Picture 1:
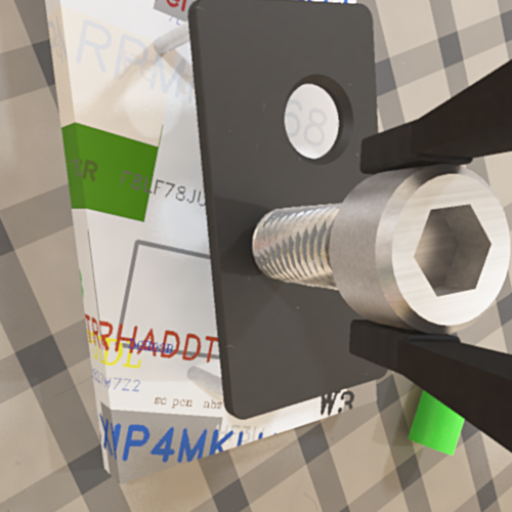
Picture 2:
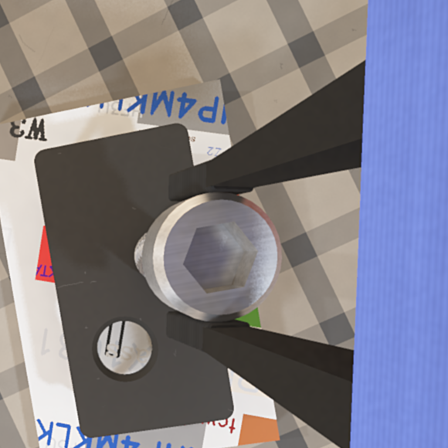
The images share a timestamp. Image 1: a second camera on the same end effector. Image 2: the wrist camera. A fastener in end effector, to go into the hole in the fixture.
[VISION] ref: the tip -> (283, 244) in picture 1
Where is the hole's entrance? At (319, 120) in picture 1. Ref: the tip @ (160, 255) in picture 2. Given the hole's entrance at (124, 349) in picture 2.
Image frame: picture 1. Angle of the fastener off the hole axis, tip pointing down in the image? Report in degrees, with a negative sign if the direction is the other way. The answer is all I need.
3
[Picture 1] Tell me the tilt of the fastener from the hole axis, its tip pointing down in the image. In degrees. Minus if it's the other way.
3
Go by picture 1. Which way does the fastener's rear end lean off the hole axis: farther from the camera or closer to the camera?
closer
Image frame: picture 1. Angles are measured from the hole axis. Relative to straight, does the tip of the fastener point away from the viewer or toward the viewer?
away
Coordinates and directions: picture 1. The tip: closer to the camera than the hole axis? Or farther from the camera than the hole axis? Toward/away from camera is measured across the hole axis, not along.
closer
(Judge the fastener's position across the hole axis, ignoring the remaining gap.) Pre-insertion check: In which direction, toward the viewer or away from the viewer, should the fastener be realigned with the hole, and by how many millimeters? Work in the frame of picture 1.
Away from the viewer, 17.1 mm
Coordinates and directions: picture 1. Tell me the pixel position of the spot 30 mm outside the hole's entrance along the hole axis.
(397, 105)
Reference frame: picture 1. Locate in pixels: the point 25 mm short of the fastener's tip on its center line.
(334, 246)
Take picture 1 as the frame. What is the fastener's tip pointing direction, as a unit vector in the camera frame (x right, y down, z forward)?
[-0.38, -0.07, 0.92]
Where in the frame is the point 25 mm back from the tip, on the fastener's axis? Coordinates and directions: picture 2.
(178, 256)
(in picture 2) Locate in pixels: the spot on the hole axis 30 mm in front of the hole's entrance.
(127, 365)
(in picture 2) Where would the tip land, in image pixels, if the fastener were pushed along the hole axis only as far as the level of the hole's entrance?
(159, 255)
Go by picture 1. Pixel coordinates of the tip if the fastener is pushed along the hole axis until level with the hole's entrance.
(274, 244)
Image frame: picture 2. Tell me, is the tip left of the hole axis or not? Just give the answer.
no
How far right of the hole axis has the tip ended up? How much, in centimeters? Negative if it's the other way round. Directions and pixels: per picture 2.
1.26
